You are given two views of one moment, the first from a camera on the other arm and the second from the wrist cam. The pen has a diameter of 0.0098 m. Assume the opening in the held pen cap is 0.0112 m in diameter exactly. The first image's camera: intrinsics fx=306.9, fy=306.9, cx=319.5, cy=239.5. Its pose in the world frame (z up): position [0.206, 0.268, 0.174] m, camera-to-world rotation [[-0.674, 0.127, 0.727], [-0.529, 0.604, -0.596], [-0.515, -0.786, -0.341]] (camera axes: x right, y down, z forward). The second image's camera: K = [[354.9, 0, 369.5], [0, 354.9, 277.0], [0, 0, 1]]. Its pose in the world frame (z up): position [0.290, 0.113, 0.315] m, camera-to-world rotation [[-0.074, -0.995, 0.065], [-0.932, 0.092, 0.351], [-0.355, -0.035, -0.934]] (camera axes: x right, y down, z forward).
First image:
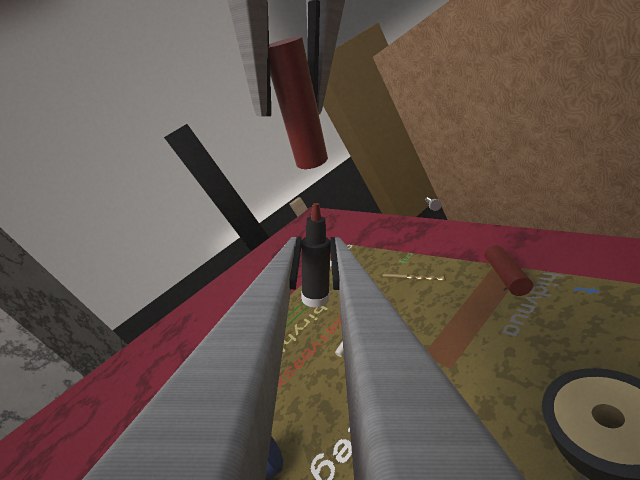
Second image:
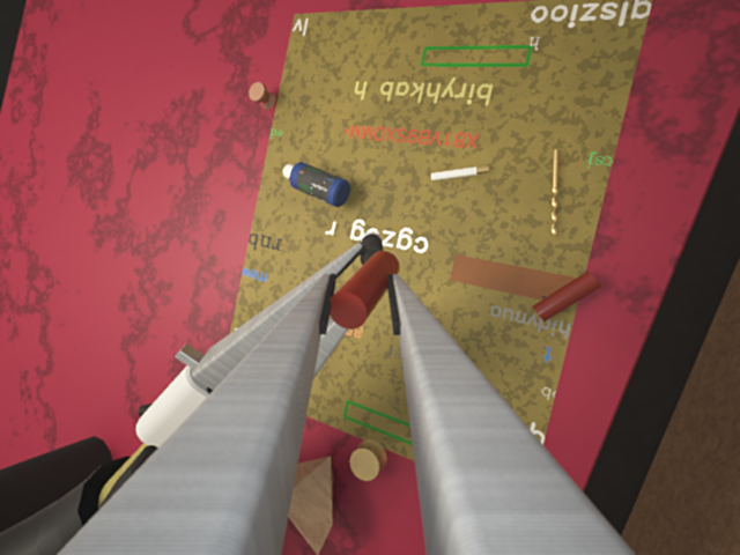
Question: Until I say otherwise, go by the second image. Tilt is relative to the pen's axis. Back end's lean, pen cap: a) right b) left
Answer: b
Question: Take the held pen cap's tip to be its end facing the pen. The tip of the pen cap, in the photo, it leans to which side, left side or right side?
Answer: right
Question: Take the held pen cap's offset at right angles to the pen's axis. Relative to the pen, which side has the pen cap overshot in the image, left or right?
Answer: Right
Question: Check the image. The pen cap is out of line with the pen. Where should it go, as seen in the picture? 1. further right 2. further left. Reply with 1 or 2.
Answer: 2
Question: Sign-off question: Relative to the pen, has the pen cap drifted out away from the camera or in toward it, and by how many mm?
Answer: In toward the camera, 8.0 mm
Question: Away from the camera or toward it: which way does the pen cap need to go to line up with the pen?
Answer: away
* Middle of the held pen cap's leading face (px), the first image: (312, 161)
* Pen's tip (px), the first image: (316, 204)
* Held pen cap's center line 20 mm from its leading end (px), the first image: (301, 117)
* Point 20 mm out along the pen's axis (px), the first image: (316, 158)
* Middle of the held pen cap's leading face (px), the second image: (384, 265)
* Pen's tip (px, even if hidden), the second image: (372, 269)
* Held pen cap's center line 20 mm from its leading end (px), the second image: (371, 281)
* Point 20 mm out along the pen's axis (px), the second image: (373, 284)
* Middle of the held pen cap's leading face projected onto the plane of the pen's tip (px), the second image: (383, 254)
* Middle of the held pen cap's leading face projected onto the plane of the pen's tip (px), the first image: (312, 197)
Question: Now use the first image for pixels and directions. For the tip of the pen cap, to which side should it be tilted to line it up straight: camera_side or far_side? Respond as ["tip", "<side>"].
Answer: ["tip", "camera_side"]
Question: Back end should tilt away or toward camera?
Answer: away
